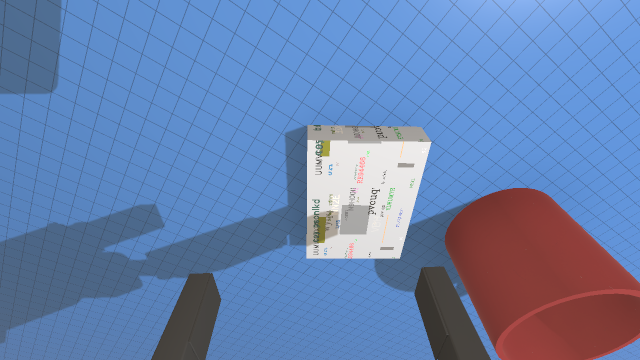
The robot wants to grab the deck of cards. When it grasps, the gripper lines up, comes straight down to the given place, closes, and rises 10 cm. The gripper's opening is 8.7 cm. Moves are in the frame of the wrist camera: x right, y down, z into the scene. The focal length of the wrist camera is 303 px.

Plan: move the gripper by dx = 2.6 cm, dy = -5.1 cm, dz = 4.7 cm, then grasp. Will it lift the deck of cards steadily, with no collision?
Yes.

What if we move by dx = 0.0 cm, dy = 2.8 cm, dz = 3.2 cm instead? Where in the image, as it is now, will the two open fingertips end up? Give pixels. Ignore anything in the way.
(237, 317) and (398, 312)

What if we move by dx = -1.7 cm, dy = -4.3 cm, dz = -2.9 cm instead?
(136, 188) and (393, 182)

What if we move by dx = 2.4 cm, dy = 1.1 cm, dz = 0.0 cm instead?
(272, 313) and (472, 307)

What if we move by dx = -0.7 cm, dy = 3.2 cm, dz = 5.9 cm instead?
(237, 305) and (376, 301)

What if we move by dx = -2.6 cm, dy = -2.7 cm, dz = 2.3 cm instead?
(181, 217) and (353, 213)

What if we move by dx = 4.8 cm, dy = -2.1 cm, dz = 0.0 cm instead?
(328, 237) and (527, 231)

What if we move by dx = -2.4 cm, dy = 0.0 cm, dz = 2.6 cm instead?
(187, 269) and (356, 264)

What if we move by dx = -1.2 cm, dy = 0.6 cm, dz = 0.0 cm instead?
(189, 299) and (390, 293)
